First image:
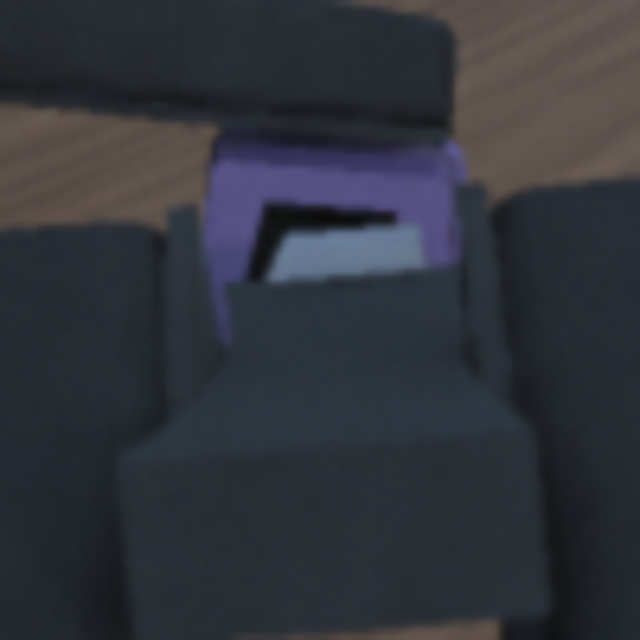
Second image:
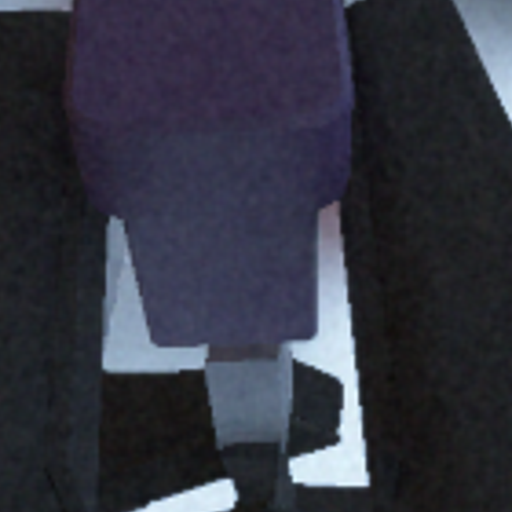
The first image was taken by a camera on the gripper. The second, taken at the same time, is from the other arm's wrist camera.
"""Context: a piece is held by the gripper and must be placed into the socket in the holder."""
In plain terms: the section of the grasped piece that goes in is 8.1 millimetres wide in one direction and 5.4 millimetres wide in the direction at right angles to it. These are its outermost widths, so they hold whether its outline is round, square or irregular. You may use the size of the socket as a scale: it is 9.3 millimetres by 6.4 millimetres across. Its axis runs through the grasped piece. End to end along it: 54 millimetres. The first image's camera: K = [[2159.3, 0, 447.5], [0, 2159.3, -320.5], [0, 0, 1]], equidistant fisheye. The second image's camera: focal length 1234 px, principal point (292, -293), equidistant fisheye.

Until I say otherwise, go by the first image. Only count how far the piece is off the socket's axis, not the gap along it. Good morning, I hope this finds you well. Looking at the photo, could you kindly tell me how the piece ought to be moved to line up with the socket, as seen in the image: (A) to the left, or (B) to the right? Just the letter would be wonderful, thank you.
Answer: A
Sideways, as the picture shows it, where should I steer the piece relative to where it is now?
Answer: Further left
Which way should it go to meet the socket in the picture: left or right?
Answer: Left
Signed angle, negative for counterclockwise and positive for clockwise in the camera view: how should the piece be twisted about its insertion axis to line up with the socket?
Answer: 9.7°
